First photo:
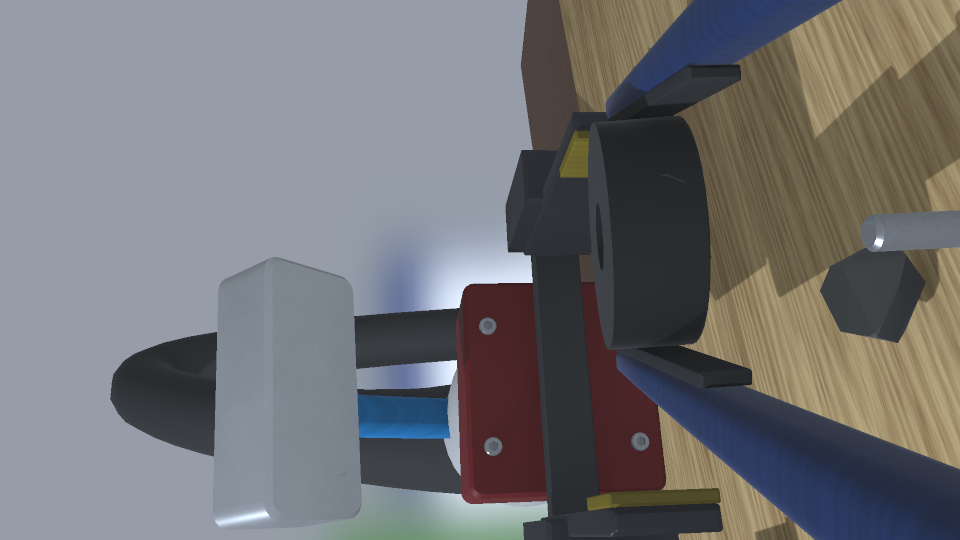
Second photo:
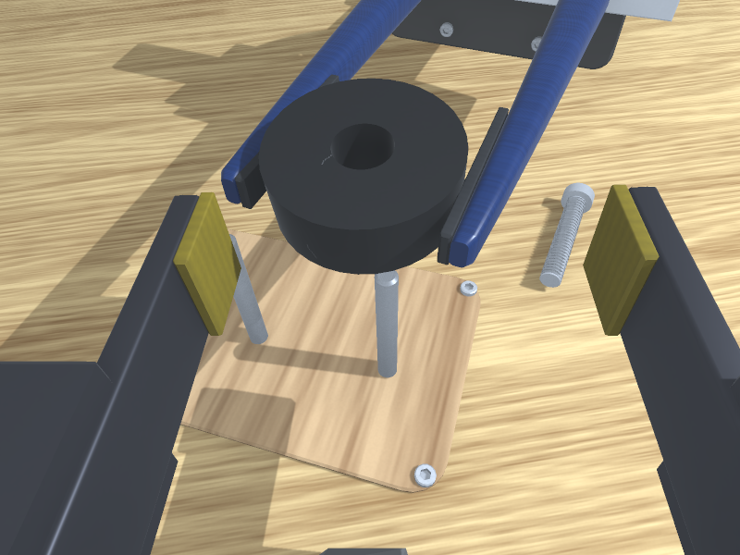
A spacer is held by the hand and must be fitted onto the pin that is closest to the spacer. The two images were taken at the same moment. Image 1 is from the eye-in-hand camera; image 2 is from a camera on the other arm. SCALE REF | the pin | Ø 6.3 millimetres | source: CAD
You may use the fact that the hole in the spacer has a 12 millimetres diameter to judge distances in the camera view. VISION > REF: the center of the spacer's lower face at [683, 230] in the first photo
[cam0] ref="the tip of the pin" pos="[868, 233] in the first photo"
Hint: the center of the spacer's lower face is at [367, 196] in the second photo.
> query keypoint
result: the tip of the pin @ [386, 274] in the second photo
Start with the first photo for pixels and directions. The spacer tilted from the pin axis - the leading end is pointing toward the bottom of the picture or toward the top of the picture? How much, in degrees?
1 degree up
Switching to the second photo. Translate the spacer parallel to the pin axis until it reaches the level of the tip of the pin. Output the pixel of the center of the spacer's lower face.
[371, 285]
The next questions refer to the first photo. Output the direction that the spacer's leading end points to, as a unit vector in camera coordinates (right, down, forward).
[1.00, -0.07, -0.06]
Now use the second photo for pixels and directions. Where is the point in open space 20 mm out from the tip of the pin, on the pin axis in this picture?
[385, 219]
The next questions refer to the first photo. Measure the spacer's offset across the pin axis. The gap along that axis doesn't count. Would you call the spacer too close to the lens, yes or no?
No
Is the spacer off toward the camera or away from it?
away
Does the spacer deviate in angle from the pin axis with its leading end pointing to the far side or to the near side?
Near side
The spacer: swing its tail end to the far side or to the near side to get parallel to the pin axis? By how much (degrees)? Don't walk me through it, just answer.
8 degrees to the near side
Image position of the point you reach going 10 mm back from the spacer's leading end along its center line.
[625, 234]
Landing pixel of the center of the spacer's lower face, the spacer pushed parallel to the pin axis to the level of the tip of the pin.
[852, 222]
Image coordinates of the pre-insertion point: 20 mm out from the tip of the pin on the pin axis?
[753, 239]
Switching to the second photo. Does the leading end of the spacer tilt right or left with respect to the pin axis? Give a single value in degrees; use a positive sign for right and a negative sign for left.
2
